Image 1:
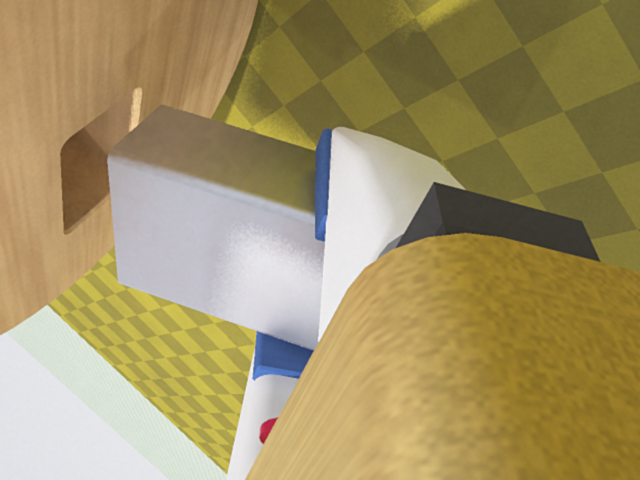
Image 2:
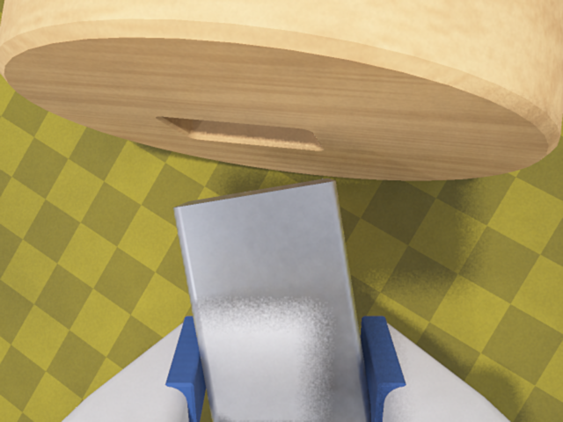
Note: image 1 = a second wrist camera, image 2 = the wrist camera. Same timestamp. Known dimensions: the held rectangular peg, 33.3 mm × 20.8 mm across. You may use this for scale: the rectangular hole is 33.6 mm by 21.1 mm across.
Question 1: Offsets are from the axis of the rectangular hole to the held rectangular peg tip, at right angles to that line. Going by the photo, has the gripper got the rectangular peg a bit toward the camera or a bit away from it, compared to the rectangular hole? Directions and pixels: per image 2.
A bit toward the camera, 5.0 mm.

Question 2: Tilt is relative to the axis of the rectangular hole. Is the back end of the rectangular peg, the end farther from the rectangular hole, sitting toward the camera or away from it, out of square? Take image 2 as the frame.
Away from it

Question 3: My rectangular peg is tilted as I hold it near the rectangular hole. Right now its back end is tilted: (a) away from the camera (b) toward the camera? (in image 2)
a

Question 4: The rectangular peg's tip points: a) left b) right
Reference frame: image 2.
a

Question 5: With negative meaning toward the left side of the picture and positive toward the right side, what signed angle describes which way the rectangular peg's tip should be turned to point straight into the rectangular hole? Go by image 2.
+18°

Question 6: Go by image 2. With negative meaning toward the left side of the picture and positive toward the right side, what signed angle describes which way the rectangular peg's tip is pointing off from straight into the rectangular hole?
-18°

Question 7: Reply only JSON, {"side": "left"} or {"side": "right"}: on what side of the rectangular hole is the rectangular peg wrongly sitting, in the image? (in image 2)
{"side": "right"}
